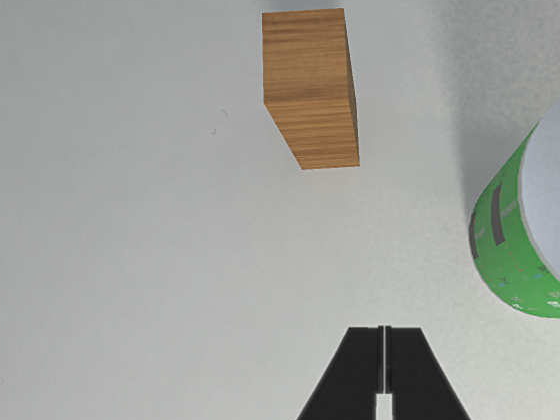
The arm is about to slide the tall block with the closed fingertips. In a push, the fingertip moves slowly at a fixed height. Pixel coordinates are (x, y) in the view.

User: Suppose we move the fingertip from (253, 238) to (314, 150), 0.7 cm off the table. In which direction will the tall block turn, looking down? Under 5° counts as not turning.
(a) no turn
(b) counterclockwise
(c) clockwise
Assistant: a
